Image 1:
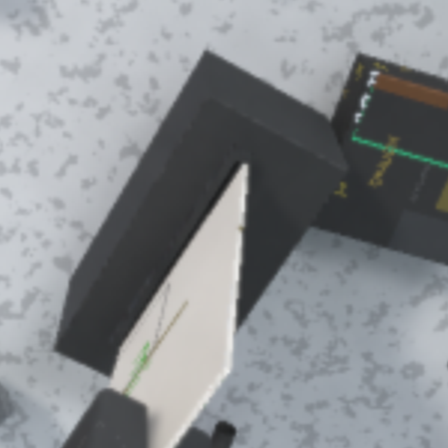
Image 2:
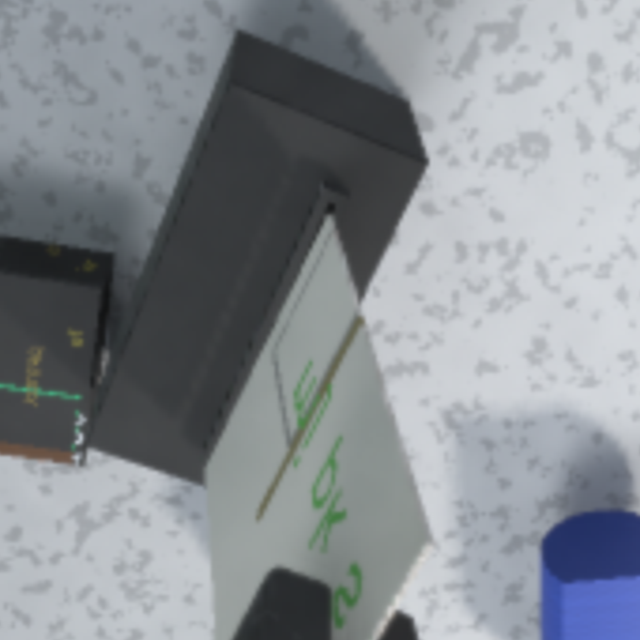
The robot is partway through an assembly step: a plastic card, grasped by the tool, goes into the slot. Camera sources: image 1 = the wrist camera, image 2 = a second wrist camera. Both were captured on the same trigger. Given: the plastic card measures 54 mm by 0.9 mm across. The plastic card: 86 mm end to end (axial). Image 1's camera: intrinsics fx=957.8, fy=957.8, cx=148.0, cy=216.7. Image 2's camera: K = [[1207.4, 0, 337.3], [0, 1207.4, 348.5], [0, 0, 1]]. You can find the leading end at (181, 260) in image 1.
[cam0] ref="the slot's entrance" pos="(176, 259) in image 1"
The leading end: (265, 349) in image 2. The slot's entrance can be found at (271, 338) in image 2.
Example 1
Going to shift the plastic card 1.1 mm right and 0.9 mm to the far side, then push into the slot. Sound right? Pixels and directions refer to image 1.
Not yet. That move goes the wrong way. Tilt the plastic card's back end 5° right and 3° to the far side, pivoting on its leading end. Shift the plastic card 1.1 mm left and 0.9 mm to the far side. Then push it straight in.
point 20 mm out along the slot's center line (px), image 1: (175, 303)
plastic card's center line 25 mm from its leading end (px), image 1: (170, 311)
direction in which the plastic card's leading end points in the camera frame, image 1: [0.12, -0.36, 0.92]
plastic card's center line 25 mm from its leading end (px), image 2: (277, 427)
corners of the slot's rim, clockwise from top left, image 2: (327, 207), (334, 209), (221, 457), (214, 454)
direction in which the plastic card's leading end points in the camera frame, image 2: [-0.13, -0.49, 0.86]
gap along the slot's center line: 2.2 mm
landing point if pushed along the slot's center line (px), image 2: (265, 343)
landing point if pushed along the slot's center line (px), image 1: (181, 255)
